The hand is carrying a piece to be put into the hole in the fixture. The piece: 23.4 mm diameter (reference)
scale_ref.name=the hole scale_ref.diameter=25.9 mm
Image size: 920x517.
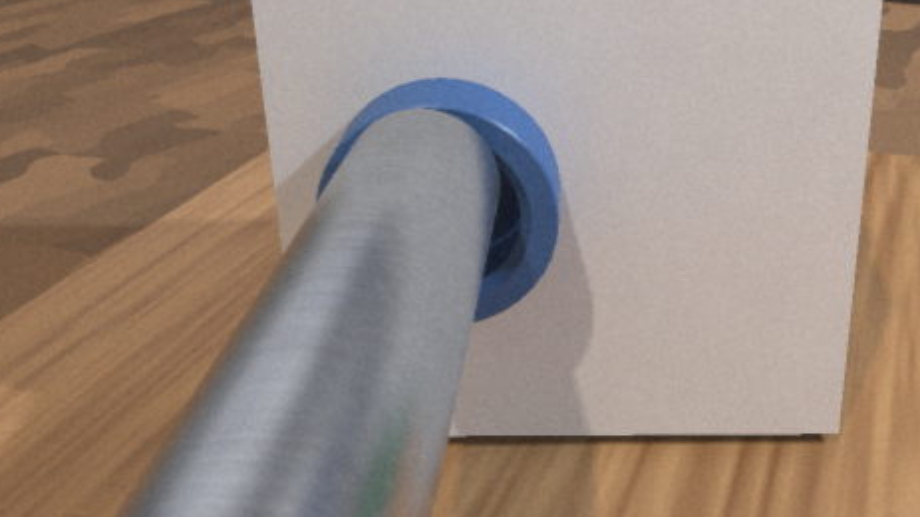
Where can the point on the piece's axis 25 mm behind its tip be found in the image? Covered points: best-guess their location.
(394, 251)
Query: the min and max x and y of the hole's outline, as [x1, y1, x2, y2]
[354, 144, 519, 294]
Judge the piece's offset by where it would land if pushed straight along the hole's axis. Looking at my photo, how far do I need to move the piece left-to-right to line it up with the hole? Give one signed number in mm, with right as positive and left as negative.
+4 mm
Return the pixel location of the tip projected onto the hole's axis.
(434, 231)
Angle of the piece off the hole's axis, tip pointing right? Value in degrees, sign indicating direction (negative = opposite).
2
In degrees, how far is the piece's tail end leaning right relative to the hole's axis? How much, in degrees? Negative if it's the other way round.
-2
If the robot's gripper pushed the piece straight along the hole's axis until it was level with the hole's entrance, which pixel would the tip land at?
(425, 174)
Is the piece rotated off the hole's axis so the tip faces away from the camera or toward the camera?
away
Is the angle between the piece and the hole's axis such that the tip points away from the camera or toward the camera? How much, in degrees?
2° away
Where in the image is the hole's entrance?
(437, 221)
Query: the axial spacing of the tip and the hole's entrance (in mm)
4
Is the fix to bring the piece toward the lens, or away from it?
Away from the lens, 7 mm.
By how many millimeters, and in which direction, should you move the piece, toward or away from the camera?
7 mm away from the camera
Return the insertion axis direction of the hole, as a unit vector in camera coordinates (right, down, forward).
[0.01, -0.38, 0.92]
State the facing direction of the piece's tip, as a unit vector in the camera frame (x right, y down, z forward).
[0.02, -0.34, 0.94]
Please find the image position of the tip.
(422, 183)
